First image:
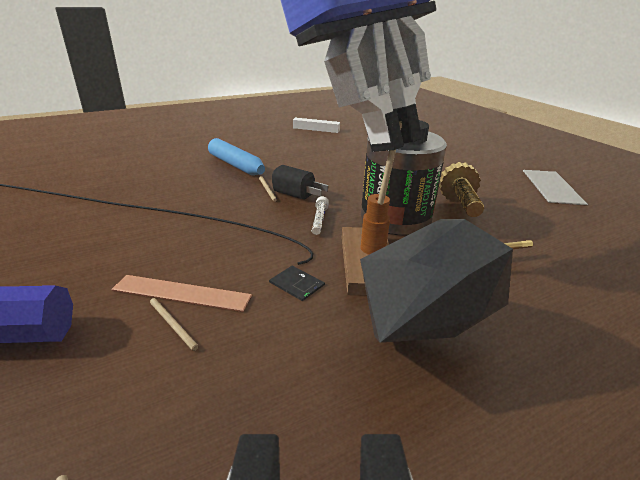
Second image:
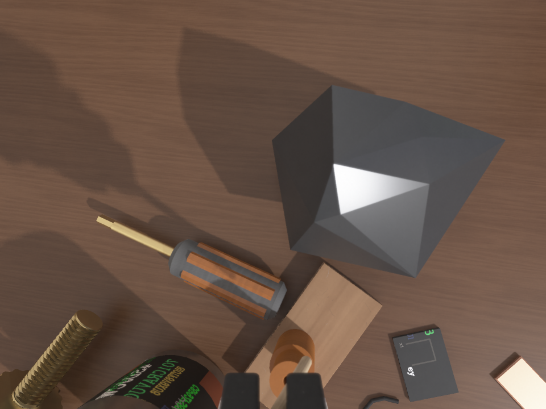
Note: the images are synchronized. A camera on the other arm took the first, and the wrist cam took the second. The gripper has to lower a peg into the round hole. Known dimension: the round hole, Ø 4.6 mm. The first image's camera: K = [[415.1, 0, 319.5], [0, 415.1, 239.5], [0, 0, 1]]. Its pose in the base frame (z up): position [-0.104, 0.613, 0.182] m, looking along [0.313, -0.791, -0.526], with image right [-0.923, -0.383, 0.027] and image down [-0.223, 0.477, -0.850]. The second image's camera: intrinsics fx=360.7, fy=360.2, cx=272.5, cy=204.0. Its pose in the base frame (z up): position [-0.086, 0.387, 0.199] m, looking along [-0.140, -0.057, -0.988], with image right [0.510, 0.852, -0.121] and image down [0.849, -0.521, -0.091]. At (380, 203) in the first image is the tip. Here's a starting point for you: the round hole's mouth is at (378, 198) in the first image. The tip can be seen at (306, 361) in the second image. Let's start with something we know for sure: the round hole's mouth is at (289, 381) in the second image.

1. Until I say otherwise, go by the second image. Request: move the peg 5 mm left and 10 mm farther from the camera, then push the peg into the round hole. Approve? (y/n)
No. Tilt the peg's tail end 9 degrees right, pivoting on its tip. Then make that move, and push it straight in.
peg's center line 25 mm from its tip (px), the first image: (388, 168)
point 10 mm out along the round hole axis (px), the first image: (380, 185)
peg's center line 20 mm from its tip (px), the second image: (295, 381)
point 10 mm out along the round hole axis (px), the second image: (286, 392)
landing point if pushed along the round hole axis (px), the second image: (306, 359)
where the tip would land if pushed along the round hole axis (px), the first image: (380, 205)
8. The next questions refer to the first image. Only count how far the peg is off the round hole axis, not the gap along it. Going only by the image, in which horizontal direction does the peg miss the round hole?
Rightward
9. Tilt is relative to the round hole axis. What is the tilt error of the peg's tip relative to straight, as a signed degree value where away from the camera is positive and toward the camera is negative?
-7°
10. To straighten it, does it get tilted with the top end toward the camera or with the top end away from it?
Top toward
